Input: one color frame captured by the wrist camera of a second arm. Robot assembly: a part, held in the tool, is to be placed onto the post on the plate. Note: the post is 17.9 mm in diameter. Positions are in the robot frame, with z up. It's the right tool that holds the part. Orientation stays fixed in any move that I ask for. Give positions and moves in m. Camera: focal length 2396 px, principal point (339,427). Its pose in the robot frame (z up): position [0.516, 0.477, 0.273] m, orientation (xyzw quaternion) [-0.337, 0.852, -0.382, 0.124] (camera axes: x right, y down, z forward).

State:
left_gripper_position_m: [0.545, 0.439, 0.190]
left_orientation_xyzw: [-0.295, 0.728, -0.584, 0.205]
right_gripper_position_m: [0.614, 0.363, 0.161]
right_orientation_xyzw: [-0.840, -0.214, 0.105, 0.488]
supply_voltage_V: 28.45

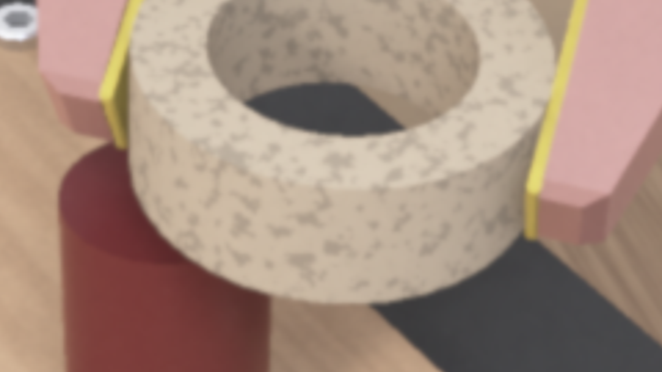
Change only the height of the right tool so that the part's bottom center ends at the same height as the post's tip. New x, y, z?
[0.614, 0.363, 0.156]

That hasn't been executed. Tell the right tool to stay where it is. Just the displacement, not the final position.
[0.000, 0.000, 0.000]

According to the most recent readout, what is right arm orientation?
[-0.840, -0.214, 0.105, 0.488]
